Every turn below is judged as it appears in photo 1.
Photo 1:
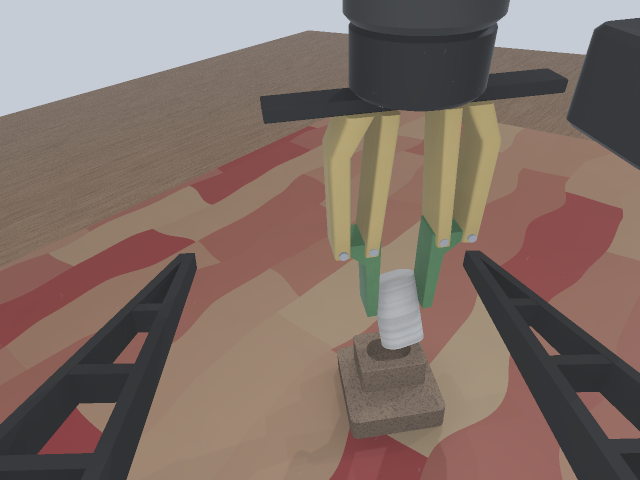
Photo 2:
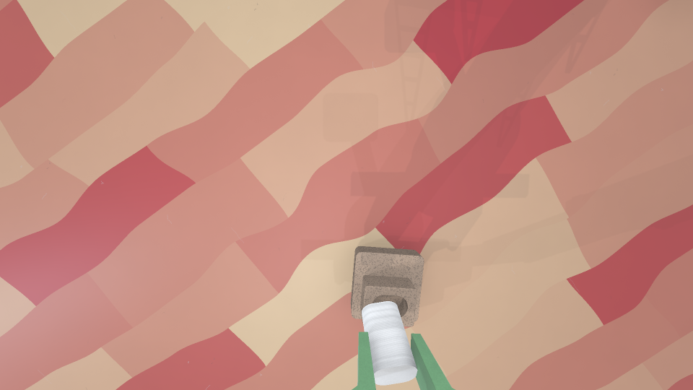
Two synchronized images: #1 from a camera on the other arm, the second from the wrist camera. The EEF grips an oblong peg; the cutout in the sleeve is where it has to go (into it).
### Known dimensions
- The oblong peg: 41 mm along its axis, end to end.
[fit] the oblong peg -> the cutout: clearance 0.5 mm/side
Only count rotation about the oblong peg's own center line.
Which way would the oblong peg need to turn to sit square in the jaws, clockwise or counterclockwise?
Clockwise
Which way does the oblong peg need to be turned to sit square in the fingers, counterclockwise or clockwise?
Clockwise
